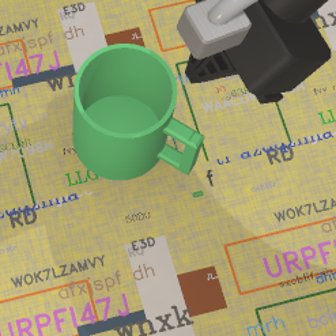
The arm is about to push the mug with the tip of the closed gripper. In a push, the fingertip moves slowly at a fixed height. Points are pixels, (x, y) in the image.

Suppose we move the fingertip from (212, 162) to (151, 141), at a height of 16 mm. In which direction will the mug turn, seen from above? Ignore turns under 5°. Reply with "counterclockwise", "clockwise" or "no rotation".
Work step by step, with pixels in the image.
In the image, it goes mostly left.
The center of mass is at (128, 121). Projected to the push's height, it's at (126, 133).
The push's line passes through the center of mass.
Pushing left, through the center of mass, slides it with almost no turn.
Answer: no rotation
